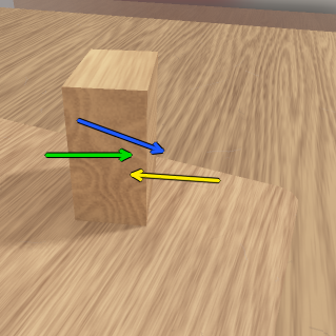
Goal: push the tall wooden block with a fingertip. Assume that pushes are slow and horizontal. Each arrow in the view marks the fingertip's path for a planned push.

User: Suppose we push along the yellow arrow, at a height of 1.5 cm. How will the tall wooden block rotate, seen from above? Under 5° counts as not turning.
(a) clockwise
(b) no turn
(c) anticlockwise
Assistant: a
